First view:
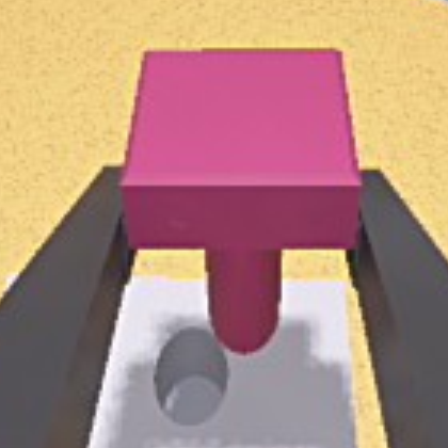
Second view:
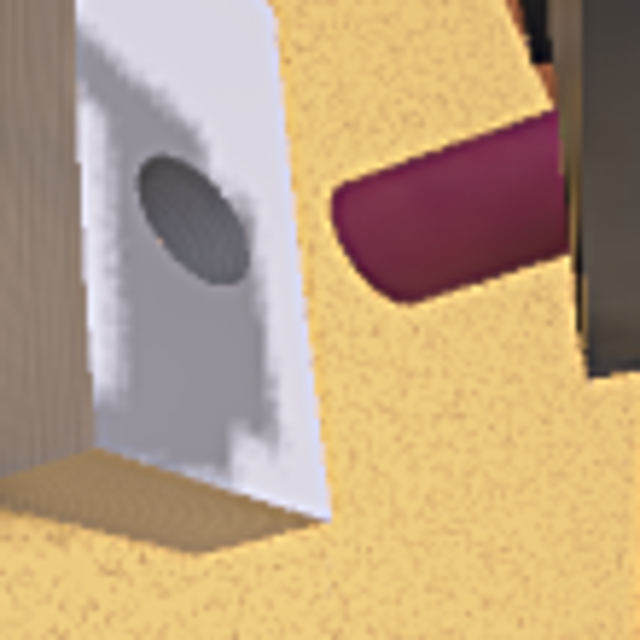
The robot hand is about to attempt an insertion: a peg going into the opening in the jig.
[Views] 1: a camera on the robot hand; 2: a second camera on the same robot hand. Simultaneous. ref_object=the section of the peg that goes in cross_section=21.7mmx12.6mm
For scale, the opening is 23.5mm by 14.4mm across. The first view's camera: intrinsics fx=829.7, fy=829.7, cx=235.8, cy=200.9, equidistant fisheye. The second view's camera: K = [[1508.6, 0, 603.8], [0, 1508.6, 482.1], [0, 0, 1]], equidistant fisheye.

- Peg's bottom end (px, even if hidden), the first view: (244, 305)
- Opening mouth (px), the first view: (191, 374)
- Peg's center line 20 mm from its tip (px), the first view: (243, 225)
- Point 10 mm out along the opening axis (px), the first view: (189, 344)
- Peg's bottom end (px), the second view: (374, 246)
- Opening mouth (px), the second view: (196, 221)
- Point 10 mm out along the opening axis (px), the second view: (271, 194)
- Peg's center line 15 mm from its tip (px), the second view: (504, 202)
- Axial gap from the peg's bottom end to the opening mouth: 21.5 mm
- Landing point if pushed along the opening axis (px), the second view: (204, 303)
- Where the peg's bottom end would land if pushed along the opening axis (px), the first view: (243, 374)
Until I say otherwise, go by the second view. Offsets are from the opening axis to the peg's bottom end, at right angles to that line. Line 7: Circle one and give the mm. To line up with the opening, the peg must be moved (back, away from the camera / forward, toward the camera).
Back, away from the camera, 4.4 mm
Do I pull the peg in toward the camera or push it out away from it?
Push it out away from the camera, 4.4 mm.
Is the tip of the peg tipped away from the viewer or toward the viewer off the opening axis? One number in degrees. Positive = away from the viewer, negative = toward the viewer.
-1
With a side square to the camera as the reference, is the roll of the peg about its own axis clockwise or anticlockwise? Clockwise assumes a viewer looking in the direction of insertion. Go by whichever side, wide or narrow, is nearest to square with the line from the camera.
Clockwise
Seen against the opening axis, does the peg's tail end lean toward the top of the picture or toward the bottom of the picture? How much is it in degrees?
Up, 1 degree
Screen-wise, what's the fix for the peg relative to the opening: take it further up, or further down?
Take it further up on the screen.
